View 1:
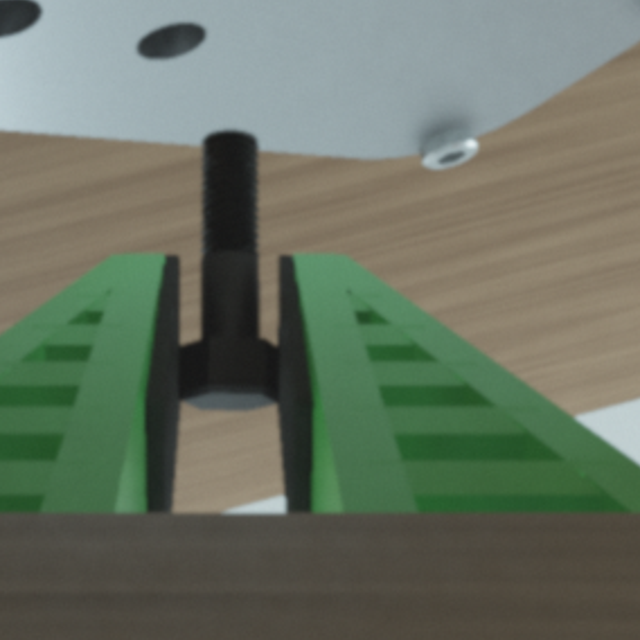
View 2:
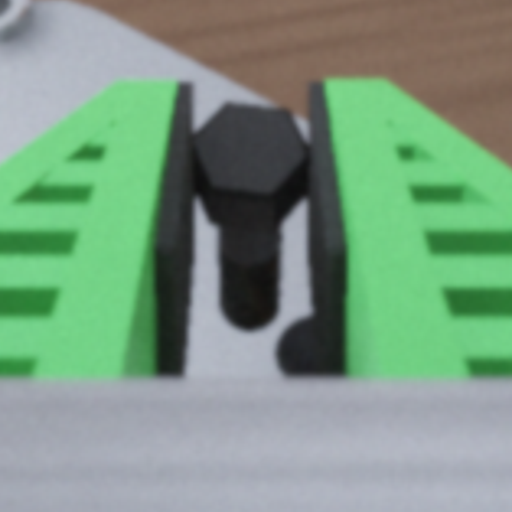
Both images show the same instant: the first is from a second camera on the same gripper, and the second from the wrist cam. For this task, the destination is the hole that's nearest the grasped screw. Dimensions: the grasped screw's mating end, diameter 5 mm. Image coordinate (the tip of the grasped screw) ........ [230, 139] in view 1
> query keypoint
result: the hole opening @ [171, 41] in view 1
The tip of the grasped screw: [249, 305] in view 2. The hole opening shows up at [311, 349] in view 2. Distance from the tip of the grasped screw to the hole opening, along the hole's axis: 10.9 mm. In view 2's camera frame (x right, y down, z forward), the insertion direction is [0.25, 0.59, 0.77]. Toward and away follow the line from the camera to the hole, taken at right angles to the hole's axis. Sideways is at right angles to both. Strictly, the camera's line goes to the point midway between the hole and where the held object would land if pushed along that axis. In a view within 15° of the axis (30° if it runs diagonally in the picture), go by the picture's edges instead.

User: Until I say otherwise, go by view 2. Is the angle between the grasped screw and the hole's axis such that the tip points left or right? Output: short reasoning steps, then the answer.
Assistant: Tip at [249, 305]
20 mm back along its center line: [249, 168]
If it were straight, that would be at [176, 179]
The difference has a component of 69.2 px right
At about 14.48 px/mm, that's 69.2 / 14.48 = 4.8 mm
Its rear end leans asin(4.8 / 20) = 14° that way, so its tip points left
Answer: left
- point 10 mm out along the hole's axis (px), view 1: [199, 141]
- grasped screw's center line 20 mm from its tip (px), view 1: [230, 370]
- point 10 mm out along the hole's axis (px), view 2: [283, 297]
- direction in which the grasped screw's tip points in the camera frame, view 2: [0.00, 0.63, 0.78]
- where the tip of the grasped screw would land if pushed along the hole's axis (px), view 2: [282, 362]
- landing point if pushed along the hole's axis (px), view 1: [198, 31]

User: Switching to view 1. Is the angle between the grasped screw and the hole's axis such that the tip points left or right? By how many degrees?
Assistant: right, 15°

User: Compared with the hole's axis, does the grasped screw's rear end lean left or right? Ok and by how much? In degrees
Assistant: left, 15°
